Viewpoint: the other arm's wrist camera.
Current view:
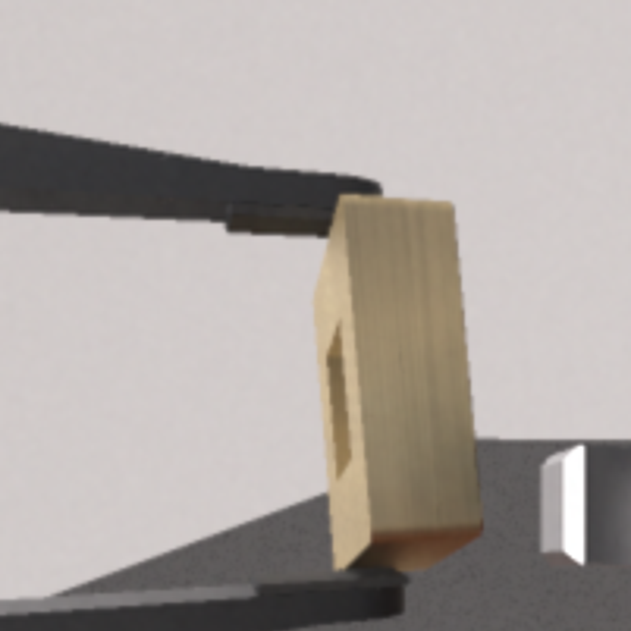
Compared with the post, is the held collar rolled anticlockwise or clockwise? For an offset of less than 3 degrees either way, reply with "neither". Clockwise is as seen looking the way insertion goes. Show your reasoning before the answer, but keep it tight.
Across its leading end, its midline runs from [425, 255] to [451, 555]
Matched to the post, that would run from [427, 250] to [449, 556]
So it's rolled about 5° anticlockwise
So: Anticlockwise
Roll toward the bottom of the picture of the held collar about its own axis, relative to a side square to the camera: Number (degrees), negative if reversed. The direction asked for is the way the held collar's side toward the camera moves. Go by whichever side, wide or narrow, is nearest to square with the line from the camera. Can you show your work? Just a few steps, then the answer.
Across its leading end, its midline runs from [425, 255] to [451, 555]
Square to the camera, that would run from [431, 246] to [445, 555]
So it's rolled about 13° toward the top of the picture
So: -13
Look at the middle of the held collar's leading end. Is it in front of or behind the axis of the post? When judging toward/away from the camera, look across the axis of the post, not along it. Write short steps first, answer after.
Leading end at [438, 404], post at [552, 507]
Gap along the axis ≈ 17.4 mm
Pushed straight on, it lands at [563, 411]
Its miss has a component of 7.7 px toward the viewer
Scale that way ≈ 1.94 px/mm
Offset = 7.7 / 1.94 = 4.0 mm
So: In front
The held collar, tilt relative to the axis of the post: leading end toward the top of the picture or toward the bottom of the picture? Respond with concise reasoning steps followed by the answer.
Leading end at [438, 404]
10 mm back along its center line: [361, 404]
If it were straight, that would be at [361, 399]
The difference has a component of 5.3 px toward the bottom of the picture
At about 7.67 px/mm, that's 5.3 / 7.67 = 0.7 mm
Its back end leans asin(0.7 / 10) = 4° that way, so its leading end points toward the top of the picture
So: Up
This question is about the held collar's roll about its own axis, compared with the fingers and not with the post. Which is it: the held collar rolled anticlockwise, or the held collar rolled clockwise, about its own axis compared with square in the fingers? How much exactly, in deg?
11 degrees anticlockwise
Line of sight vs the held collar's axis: 79 degrees
